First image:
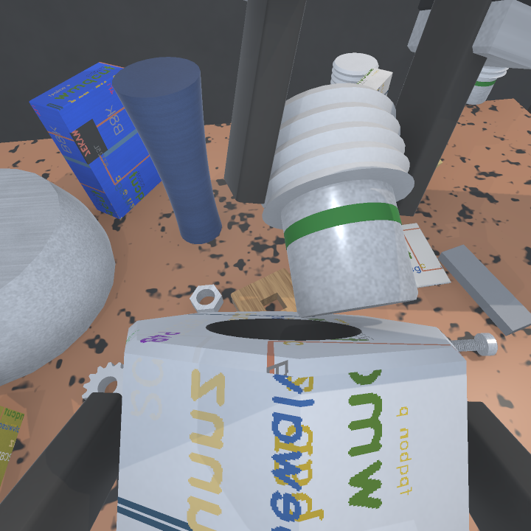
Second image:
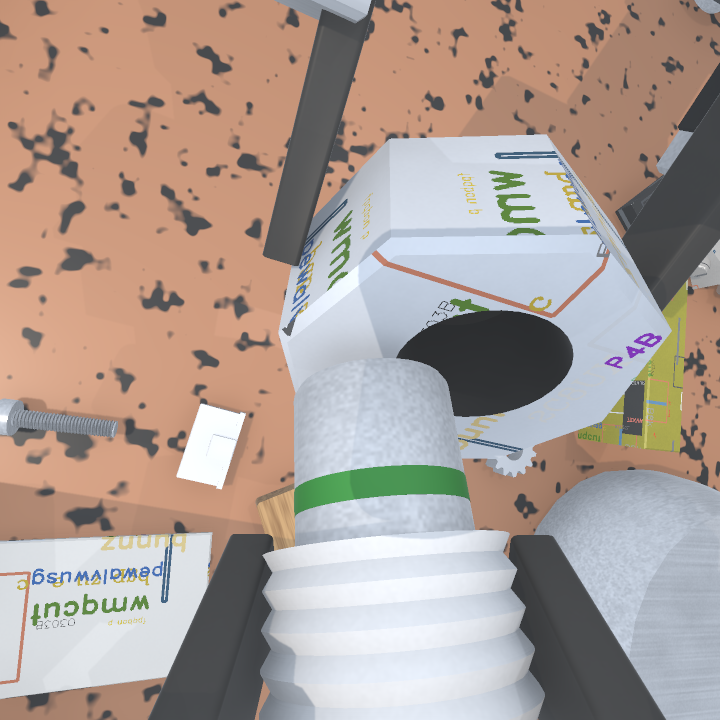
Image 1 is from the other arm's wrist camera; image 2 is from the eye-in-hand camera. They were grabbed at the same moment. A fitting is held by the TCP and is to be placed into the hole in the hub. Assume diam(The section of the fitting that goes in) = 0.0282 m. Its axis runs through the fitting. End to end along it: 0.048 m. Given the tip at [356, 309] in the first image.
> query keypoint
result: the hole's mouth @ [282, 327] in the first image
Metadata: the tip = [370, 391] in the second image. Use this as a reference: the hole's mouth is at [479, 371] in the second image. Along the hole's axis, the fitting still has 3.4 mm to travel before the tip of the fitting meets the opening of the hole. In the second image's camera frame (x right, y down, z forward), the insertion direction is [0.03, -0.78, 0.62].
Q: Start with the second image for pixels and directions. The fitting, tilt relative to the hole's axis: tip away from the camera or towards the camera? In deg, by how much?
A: Towards, 11.8°
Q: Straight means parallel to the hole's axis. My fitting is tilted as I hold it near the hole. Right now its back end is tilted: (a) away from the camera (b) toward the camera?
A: a
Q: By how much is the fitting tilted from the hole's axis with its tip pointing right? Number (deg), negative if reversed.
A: -4.6
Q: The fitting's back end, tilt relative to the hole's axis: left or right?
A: Right
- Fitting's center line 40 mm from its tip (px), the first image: [325, 158]
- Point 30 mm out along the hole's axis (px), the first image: [285, 187]
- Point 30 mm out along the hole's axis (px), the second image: [508, 541]
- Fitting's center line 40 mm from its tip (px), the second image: [395, 648]
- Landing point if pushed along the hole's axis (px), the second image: [370, 377]
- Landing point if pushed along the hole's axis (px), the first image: [356, 323]
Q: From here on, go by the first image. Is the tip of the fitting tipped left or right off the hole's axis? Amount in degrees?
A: Right, 10.9°
